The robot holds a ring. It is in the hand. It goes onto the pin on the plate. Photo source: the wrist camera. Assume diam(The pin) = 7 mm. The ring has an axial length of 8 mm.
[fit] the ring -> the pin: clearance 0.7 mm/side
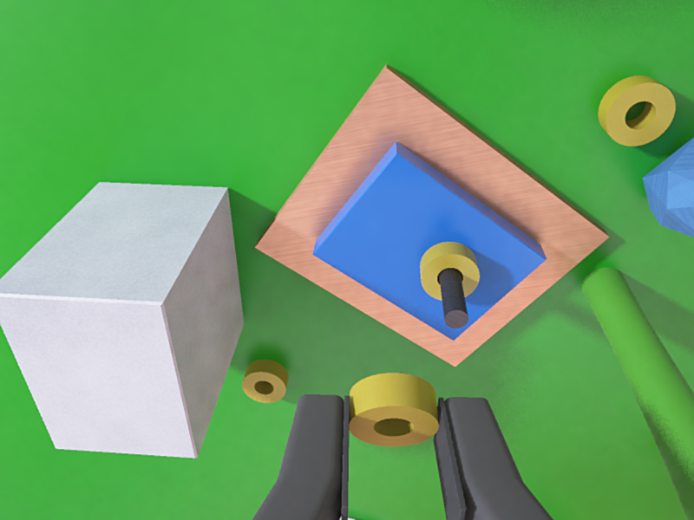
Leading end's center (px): (392, 394)
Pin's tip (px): (456, 319)
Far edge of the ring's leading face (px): (396, 414)
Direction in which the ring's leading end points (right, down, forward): [0.02, -0.73, 0.68]
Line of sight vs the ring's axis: 61°
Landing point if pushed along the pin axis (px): (392, 282)

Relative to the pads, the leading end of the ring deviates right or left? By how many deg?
0°

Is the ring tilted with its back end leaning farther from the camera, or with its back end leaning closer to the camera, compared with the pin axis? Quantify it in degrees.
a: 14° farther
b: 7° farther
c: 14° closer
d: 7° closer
a

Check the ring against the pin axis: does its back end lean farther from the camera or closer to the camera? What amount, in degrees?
14° farther

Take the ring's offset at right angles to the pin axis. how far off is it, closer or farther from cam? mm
closer, 14.9 mm
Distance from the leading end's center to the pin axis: 22.8 mm
